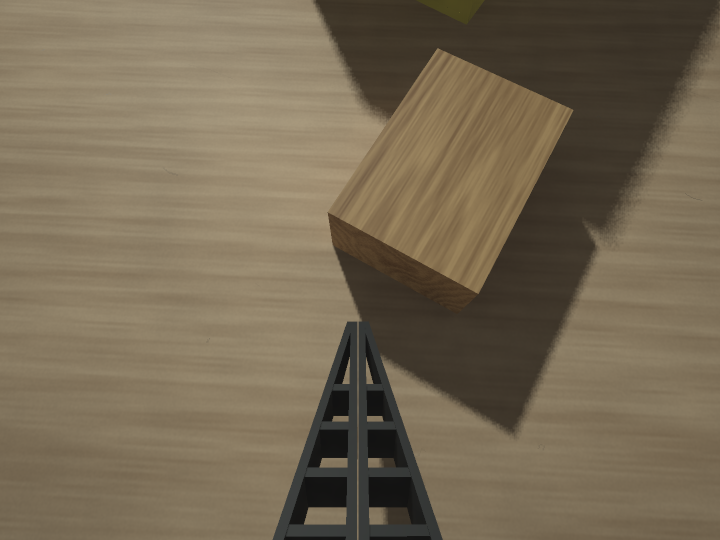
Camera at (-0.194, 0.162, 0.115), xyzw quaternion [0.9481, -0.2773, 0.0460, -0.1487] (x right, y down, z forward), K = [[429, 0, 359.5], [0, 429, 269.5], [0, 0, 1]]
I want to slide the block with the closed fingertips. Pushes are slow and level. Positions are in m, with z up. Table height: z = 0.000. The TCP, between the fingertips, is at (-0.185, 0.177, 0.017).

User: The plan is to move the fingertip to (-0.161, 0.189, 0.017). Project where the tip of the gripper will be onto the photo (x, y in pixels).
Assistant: (414, 238)

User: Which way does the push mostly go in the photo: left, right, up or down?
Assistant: up

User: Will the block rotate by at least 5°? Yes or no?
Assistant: No
